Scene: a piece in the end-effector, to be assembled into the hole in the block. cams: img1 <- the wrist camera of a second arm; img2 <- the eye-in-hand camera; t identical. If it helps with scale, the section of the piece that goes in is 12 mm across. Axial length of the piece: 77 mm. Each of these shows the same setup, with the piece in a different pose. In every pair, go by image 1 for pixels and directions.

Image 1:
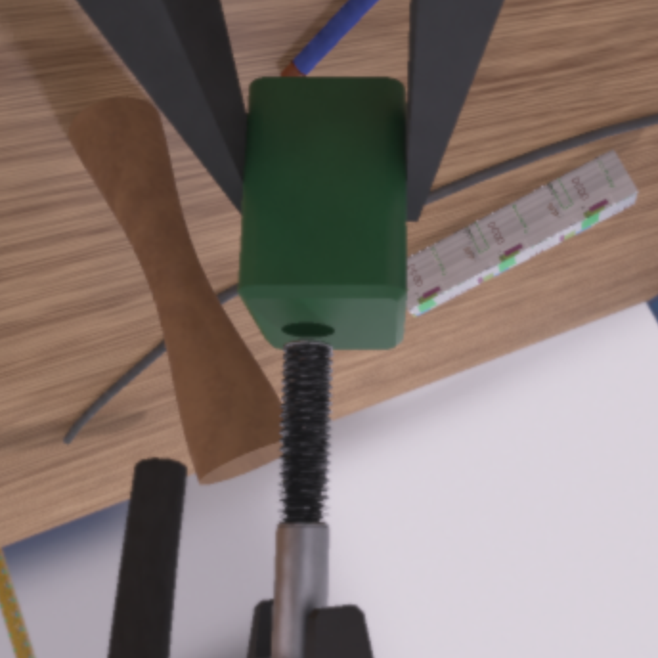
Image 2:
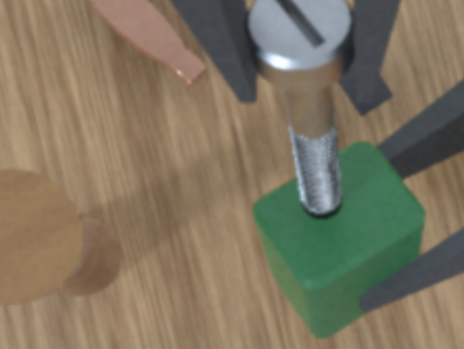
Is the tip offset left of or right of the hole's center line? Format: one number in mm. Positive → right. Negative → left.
0.1

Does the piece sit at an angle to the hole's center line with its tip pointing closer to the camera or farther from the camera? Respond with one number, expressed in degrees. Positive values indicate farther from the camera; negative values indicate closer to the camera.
0
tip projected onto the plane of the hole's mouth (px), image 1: [308, 330]
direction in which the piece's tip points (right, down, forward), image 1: [0.00, -0.97, 0.25]

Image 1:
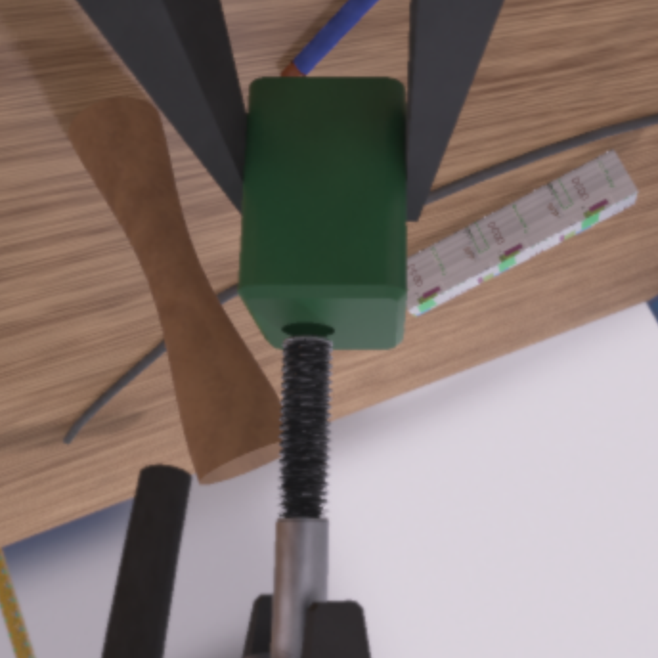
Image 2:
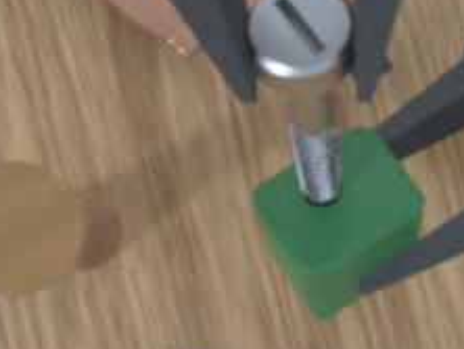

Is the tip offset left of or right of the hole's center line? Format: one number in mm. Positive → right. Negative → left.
0.0

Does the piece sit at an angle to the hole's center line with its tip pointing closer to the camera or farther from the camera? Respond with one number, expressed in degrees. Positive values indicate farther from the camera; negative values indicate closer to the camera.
0
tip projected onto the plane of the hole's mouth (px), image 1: [308, 330]
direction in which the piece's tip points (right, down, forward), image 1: [0.00, -0.97, 0.25]

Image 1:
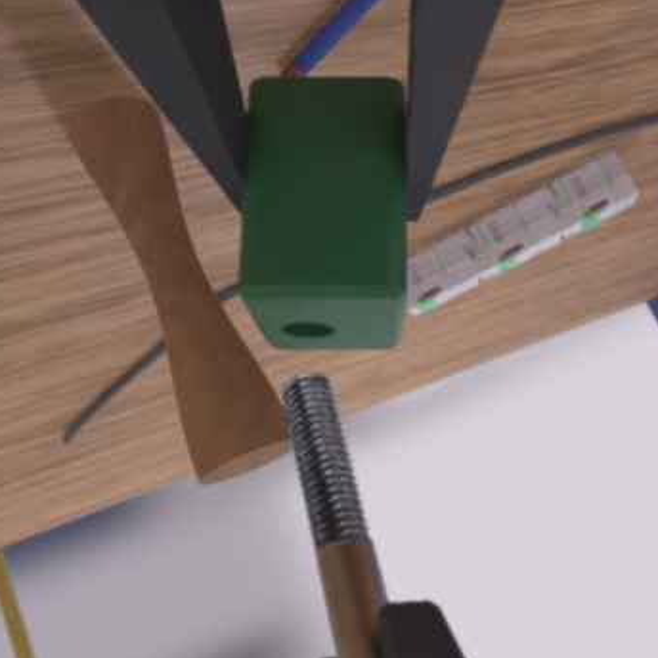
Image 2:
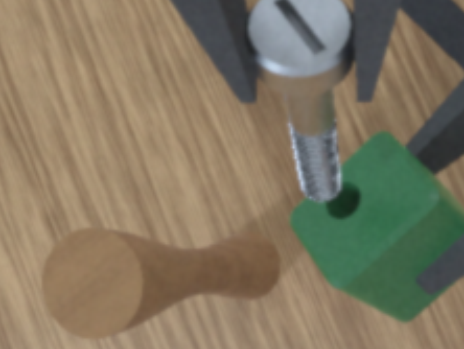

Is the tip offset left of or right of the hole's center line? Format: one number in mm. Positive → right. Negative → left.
0.0

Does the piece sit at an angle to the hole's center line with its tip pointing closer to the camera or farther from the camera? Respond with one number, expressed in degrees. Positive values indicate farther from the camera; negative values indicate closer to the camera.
25
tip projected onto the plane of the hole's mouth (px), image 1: [308, 330]
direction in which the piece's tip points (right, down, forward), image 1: [-0.25, -0.77, 0.59]

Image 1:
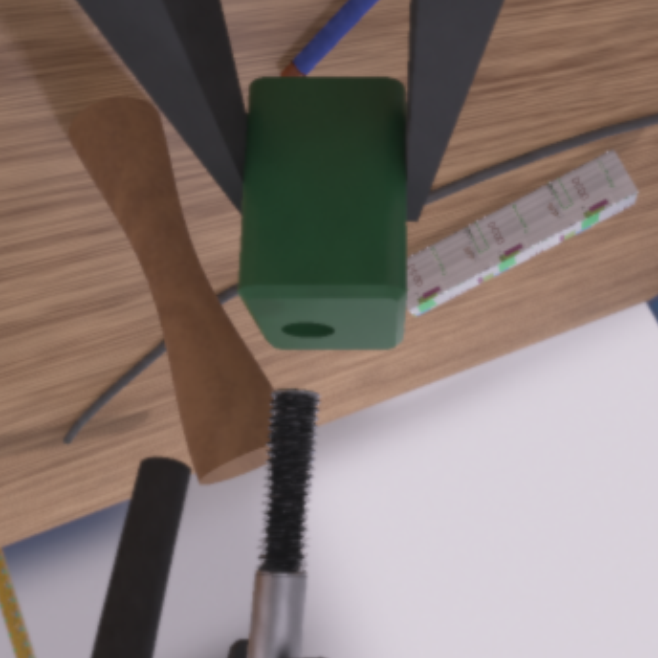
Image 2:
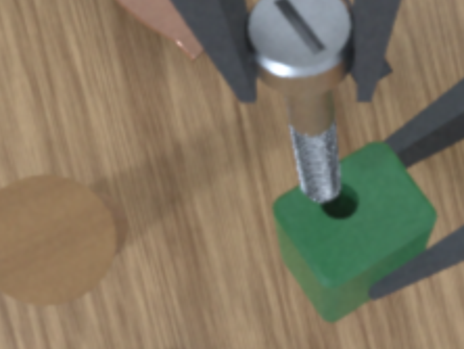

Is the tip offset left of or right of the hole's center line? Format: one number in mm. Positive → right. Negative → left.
-2.3

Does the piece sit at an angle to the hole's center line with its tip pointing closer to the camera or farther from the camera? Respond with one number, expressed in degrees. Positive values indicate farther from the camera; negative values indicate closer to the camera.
-2
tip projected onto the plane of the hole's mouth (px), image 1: [298, 336]
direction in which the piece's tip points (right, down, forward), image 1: [0.05, -0.97, 0.23]
